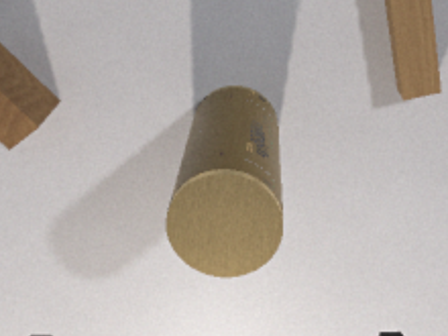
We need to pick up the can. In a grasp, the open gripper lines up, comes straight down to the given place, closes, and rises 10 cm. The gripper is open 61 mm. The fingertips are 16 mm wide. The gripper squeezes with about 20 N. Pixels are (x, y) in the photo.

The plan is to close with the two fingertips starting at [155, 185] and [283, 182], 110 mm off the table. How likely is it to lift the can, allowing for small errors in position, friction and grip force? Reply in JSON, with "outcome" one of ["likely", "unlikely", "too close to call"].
{"outcome": "too close to call"}
